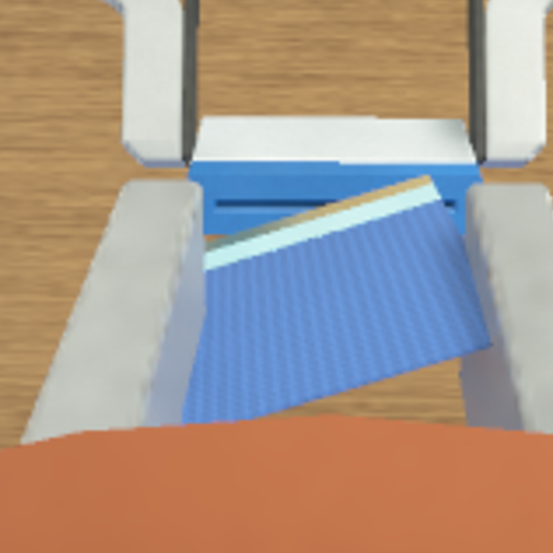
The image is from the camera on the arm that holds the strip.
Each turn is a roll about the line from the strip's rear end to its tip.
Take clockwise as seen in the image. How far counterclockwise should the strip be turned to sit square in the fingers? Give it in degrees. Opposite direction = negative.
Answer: -16.8
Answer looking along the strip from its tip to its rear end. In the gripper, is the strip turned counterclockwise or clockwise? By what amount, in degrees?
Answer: clockwise, 16.8 degrees
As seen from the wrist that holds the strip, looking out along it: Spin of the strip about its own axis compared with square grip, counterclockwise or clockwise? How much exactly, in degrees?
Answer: counterclockwise, 16.8 degrees
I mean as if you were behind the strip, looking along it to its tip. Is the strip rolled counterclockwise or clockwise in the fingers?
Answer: counterclockwise
